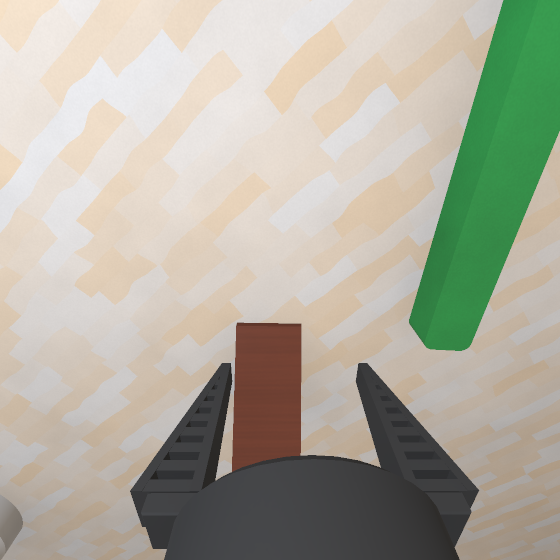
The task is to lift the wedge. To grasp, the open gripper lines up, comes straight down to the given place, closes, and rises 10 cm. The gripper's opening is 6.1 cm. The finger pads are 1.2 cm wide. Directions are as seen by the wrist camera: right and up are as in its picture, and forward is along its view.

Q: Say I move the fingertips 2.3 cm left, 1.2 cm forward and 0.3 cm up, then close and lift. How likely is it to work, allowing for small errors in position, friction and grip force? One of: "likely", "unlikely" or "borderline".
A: borderline

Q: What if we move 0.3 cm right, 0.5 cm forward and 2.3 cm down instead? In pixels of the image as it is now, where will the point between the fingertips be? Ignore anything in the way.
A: [300, 415]
